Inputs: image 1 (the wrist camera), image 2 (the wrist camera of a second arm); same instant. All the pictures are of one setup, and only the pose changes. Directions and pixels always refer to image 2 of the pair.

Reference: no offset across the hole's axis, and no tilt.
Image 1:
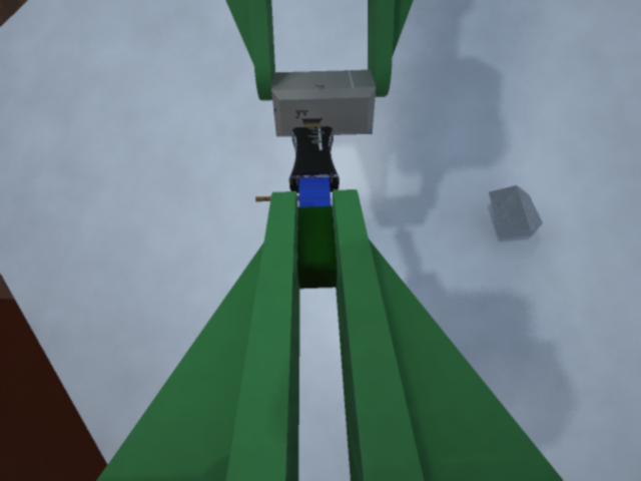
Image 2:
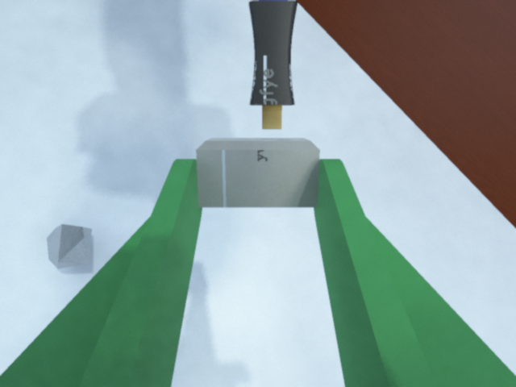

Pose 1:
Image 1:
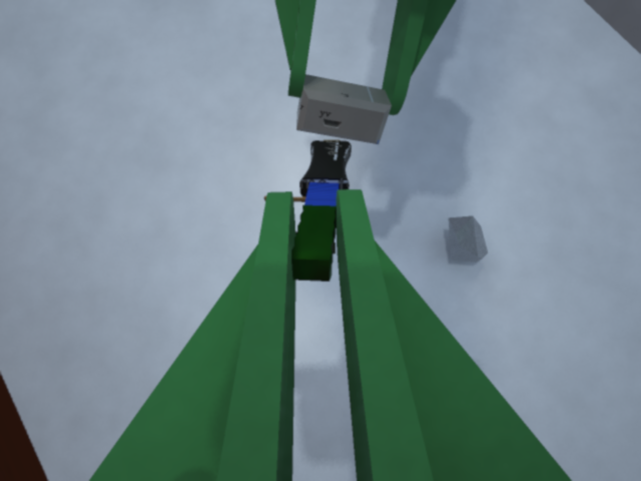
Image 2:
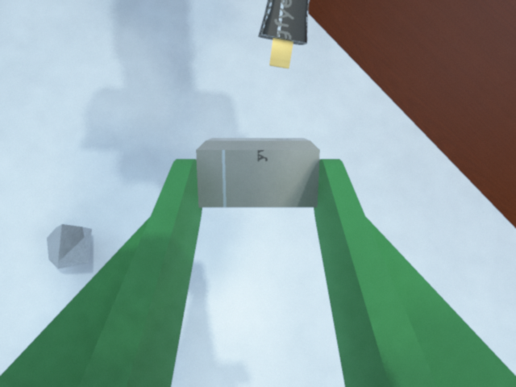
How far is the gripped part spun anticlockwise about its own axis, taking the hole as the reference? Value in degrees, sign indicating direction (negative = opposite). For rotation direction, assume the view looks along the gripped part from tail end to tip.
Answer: +13

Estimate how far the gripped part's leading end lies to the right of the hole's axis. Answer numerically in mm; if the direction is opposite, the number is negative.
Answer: +1.5

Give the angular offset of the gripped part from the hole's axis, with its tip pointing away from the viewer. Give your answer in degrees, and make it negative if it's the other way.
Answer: +4

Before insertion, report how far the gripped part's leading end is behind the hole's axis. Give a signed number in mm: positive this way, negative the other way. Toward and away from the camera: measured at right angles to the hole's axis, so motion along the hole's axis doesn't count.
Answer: -1.9

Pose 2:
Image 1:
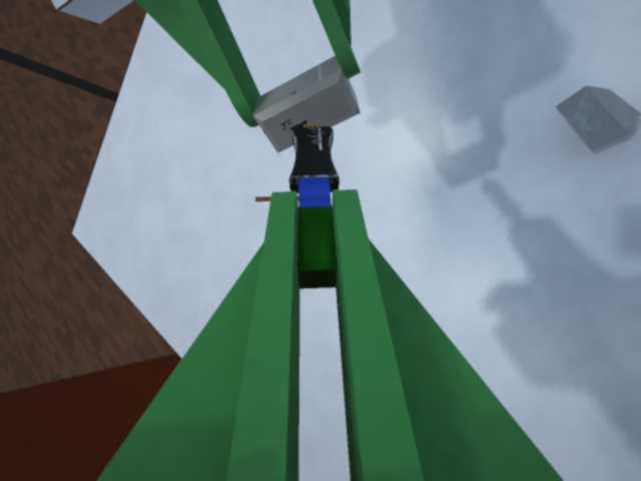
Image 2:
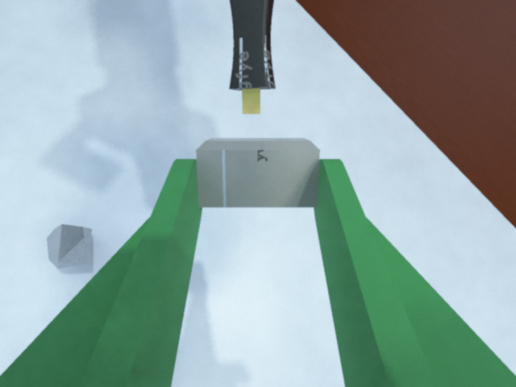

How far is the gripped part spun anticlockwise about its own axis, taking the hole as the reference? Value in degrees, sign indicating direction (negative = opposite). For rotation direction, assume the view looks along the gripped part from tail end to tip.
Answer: -26

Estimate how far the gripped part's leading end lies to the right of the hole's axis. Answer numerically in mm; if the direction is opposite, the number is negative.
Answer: -5.0

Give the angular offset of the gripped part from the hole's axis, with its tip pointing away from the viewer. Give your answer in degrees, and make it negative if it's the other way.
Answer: 0

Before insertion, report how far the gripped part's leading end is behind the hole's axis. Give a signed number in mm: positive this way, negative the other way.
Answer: -1.4

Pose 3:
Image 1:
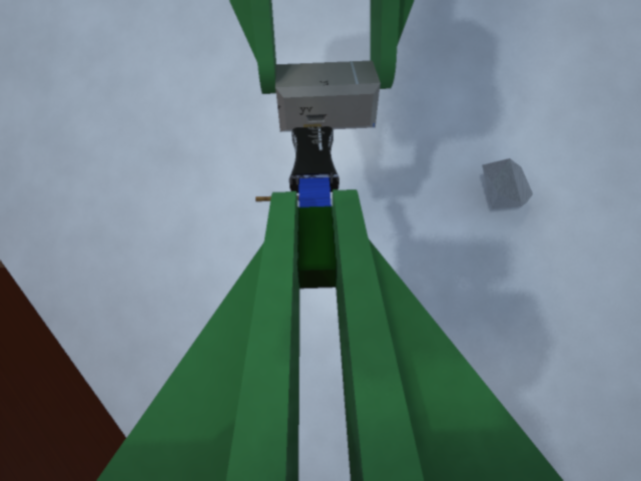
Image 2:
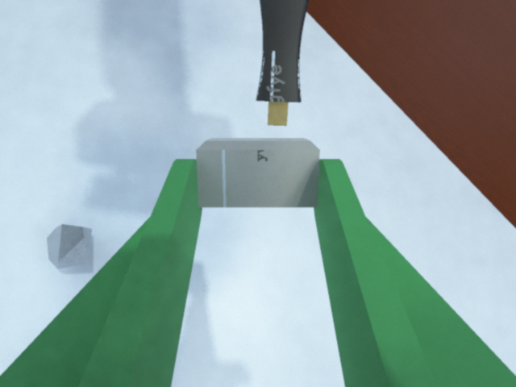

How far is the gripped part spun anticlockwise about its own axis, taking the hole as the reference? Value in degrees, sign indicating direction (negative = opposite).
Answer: 0

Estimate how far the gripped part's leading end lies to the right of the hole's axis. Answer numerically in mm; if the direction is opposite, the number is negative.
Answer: +1.3

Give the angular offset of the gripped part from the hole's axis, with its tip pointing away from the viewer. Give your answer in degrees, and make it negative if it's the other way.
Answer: +7

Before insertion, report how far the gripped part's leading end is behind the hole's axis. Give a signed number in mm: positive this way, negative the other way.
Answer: +0.4
